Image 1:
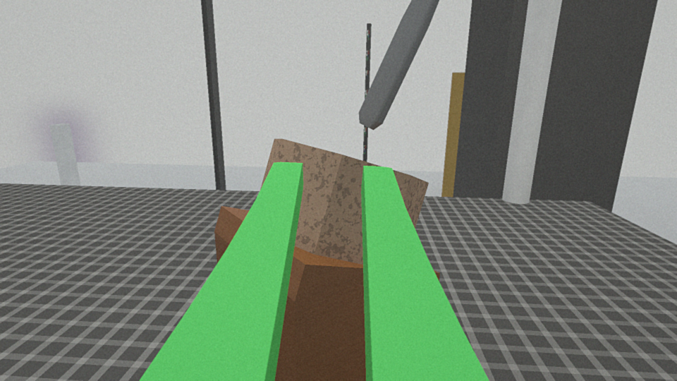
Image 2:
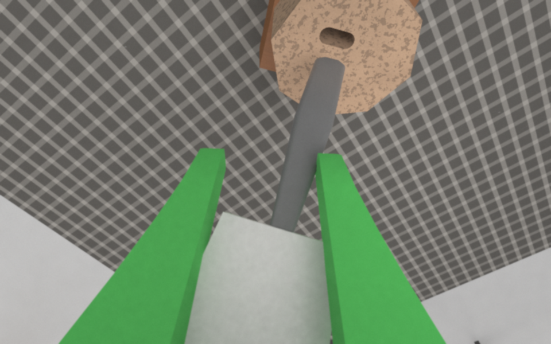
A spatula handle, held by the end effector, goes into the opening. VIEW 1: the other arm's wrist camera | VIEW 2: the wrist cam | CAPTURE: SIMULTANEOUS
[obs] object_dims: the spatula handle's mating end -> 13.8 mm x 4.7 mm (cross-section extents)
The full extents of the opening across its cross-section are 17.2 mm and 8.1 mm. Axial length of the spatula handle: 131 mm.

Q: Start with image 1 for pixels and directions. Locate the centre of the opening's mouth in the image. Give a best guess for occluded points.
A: (345, 158)

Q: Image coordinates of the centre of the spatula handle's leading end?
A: (366, 126)

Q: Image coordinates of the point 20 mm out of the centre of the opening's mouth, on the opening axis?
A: (358, 112)

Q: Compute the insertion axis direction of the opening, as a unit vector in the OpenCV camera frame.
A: [-0.28, 0.96, 0.05]

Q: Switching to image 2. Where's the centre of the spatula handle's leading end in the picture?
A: (330, 61)

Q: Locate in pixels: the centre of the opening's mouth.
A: (337, 38)

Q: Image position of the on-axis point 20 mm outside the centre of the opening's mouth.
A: (341, 60)

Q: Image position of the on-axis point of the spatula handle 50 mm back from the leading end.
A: (311, 129)

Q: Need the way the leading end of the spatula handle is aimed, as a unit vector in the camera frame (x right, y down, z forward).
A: [0.26, -0.71, 0.66]

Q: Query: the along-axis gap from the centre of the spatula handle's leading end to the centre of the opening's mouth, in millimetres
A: 15.5 mm

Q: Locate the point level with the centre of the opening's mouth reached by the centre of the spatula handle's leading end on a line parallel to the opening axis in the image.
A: (328, 44)

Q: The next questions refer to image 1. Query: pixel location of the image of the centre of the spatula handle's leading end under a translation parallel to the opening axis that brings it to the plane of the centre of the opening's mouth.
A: (356, 161)

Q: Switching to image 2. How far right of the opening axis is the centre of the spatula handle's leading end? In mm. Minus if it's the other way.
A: -4.5

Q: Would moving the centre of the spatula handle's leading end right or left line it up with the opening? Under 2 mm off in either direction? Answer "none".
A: right

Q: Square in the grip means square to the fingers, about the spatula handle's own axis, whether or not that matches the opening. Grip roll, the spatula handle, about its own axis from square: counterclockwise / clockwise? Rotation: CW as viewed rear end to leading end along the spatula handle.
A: clockwise

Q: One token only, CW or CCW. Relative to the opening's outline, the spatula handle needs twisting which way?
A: CW

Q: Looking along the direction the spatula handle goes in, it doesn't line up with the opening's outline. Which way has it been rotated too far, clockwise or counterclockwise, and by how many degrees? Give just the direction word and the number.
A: counterclockwise 7

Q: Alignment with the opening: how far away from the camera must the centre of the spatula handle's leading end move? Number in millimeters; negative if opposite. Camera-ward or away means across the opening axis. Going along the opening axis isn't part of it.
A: -1.9

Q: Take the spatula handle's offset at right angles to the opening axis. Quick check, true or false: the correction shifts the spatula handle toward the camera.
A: True

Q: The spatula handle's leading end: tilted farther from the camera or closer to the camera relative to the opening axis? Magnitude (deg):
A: farther, 6°

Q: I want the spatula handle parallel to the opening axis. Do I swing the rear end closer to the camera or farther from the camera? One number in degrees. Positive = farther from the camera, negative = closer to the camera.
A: 6
